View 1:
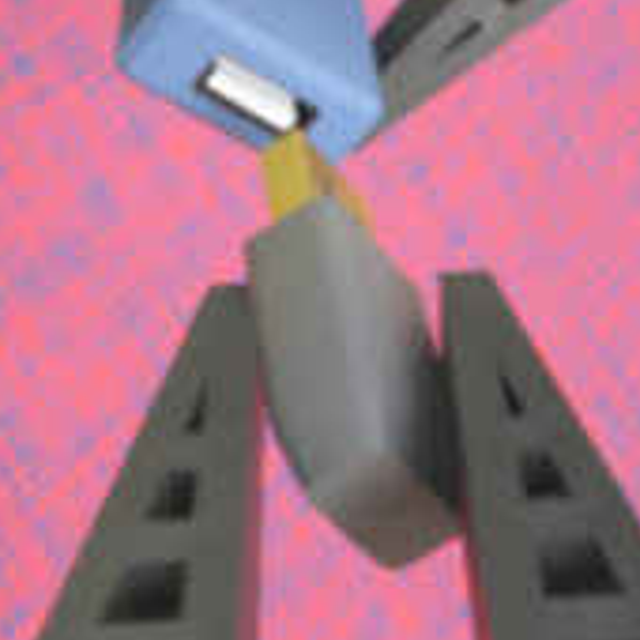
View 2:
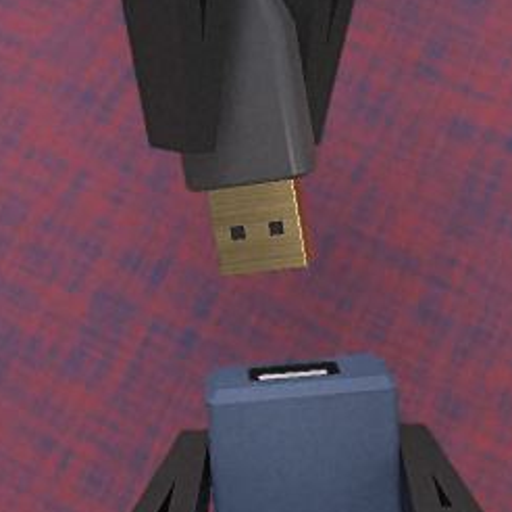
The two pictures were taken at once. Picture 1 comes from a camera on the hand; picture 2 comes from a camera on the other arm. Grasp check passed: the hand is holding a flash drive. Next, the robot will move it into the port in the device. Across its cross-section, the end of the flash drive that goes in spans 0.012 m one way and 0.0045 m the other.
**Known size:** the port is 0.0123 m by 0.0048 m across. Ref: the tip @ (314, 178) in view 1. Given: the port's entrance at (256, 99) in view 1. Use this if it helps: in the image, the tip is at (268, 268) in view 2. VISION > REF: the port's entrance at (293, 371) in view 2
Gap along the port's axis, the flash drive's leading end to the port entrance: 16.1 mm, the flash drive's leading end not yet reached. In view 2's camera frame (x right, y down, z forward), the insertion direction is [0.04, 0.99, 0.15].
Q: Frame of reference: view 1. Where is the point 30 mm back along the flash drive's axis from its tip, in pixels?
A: (369, 434)
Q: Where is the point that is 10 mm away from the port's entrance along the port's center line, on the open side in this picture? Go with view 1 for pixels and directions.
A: (258, 156)
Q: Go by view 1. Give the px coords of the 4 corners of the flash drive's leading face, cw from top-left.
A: (256, 151), (298, 125), (369, 204), (329, 228)
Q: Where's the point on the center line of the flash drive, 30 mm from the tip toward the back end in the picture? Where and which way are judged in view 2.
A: (229, 43)
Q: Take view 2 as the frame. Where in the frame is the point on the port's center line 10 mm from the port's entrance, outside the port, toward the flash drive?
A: (290, 302)
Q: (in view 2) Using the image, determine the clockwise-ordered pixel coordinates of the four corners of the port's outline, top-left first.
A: (249, 369), (333, 361), (339, 373), (251, 381)
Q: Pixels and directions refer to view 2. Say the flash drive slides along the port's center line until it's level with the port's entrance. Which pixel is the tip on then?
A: (274, 383)
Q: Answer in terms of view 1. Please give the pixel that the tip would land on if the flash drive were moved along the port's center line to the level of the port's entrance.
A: (305, 84)
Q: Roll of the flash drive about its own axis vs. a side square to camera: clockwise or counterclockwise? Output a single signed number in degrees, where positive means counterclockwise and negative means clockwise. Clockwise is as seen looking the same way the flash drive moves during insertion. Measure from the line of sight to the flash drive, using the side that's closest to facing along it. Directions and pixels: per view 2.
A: -17
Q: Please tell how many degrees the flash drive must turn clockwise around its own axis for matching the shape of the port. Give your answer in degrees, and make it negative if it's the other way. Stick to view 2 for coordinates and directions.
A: -20
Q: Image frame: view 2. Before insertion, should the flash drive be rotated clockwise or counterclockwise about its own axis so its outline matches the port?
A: Counterclockwise
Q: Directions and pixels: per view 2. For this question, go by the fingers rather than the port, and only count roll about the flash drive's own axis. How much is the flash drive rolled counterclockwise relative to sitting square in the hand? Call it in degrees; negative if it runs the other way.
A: 31
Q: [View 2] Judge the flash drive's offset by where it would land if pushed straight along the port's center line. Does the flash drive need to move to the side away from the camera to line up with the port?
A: Yes
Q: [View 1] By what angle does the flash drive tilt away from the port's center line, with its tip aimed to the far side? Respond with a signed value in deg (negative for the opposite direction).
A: -5
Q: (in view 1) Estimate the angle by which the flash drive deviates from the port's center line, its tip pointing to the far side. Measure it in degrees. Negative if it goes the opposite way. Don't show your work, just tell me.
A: -5
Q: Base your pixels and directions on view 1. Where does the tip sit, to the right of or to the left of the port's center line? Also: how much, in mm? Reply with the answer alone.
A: Right, 5.0 mm
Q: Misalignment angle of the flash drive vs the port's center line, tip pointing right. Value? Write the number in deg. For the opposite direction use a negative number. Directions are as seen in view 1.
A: -5
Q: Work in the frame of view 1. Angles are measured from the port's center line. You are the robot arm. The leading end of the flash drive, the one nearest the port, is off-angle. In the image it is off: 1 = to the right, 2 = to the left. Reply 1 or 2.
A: 2
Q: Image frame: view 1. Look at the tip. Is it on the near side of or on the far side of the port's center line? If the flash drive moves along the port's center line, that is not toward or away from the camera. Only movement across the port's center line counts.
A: Near side
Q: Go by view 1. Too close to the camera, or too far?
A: Too close.
